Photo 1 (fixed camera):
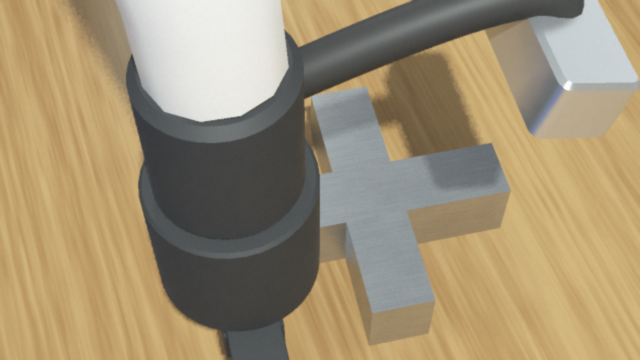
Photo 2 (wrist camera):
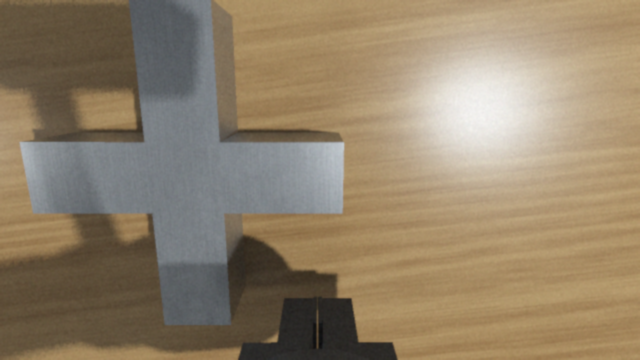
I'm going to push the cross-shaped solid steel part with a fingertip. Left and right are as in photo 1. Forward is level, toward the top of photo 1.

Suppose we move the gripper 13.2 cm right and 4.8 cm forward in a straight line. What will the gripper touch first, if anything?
The cross-shaped solid steel part
